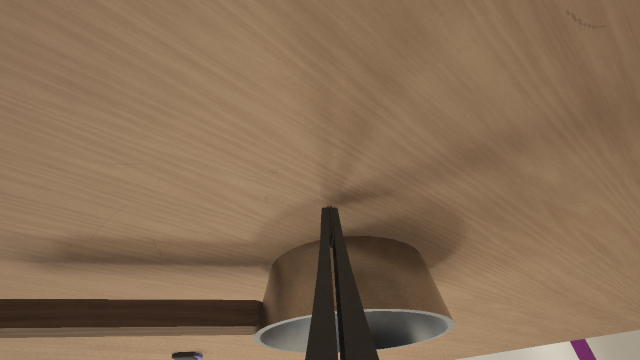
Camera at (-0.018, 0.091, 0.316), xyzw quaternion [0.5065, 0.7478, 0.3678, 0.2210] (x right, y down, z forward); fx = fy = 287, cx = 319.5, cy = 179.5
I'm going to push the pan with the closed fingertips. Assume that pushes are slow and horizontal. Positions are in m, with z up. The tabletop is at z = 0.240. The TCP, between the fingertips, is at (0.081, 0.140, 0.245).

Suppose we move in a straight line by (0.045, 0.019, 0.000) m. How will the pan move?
It slides along with almost no turn.
